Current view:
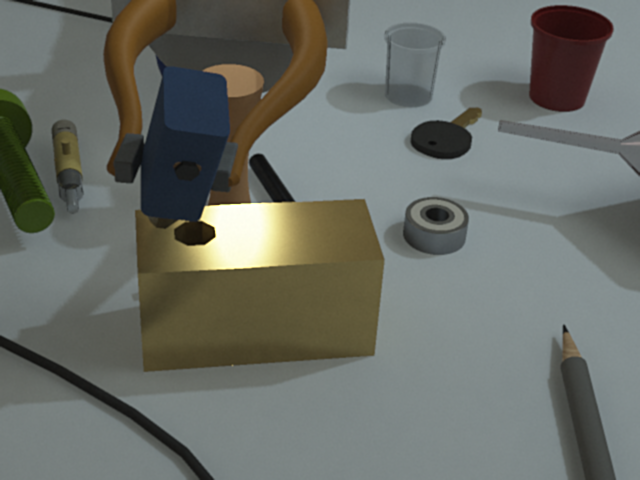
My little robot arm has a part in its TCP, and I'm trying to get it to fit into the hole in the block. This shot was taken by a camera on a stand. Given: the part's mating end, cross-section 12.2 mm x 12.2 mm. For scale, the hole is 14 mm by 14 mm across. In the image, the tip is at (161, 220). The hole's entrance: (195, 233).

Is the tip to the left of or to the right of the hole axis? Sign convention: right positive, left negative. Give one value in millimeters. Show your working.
Tip at (161, 220), hole at (195, 233)
Gap along the axis ≈ 1.8 mm
Pushed straight in, it lands at (161, 224)
Its miss has a component of 33.7 px left
Scale that way ≈ 2.98 px/mm
Offset = 33.7 / 2.98 = 11.3 mm
So: -11.3

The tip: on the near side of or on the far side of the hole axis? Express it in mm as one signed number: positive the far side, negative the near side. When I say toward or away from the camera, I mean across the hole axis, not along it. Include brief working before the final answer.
Tip at (161, 220), hole at (195, 233)
Gap along the axis ≈ 1.8 mm
Pushed straight in, it lands at (161, 224)
Its miss has a component of 9.7 px to the far side
Scale that way ≈ 1.75 px/mm
Offset = 9.7 / 1.75 = 5.5 mm
So: 5.5

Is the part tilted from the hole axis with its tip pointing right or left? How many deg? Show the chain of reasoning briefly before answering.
Tip at (161, 220)
50 mm back along its center line: (191, 116)
If it were straight, that would be at (155, 90)
The difference has a component of 35.8 px right
At about 3.27 px/mm, that's 35.8 / 3.27 = 10.9 mm
Its upper end leans asin(10.9 / 50) = 13° that way, so its tip points left
So: Left, 13°

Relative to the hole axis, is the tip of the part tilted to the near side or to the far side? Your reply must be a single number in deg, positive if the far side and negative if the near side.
14
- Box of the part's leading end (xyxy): [150, 211, 171, 228]
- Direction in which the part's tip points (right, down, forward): [-0.29, 0.62, 0.73]
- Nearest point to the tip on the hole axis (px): (195, 228)
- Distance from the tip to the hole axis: 12.6 mm
